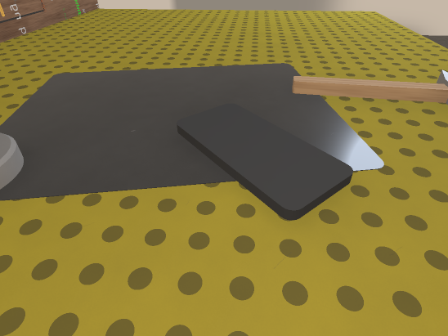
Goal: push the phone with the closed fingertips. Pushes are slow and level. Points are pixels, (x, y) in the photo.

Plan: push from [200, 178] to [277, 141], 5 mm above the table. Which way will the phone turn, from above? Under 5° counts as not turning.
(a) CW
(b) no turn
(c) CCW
c
